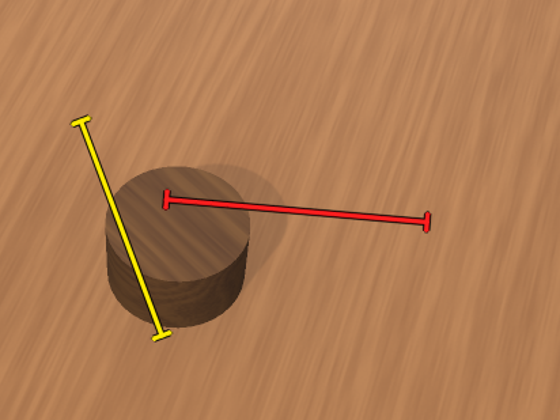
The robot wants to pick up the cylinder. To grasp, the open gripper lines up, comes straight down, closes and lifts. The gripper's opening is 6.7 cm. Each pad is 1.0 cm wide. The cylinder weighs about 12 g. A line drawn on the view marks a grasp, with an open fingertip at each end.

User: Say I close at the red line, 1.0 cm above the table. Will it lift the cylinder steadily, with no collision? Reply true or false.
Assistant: false
